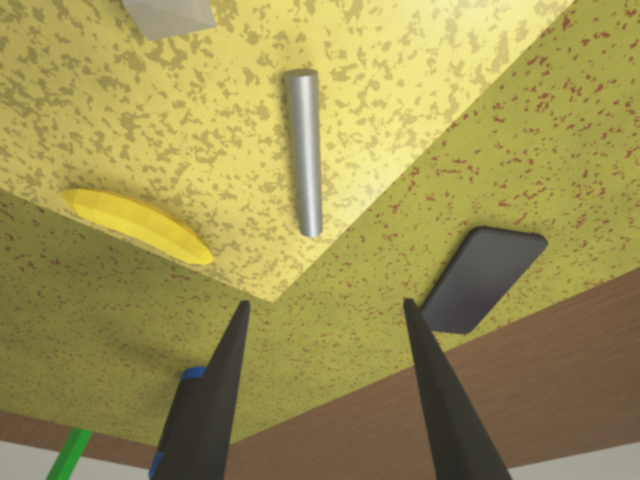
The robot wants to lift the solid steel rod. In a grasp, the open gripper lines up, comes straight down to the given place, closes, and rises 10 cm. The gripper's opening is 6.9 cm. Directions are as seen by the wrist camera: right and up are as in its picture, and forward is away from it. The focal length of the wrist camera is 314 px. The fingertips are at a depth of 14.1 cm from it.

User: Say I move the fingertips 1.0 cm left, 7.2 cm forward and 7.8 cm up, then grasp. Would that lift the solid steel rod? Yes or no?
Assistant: No

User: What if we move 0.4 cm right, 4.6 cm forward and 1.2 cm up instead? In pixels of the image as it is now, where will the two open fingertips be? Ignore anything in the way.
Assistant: (273, 266) and (389, 265)

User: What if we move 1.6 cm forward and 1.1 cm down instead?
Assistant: (257, 318) and (394, 316)

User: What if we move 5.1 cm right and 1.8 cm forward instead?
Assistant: (358, 295) and (495, 294)

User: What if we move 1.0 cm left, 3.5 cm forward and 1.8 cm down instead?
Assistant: (245, 322) and (368, 320)

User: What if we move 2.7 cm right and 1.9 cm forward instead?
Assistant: (310, 295) and (446, 293)

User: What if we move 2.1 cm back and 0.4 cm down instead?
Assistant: (237, 325) and (418, 323)

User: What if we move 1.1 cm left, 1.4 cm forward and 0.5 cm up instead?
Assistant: (233, 287) and (373, 284)

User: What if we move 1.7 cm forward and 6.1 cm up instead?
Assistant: (257, 175) and (394, 172)
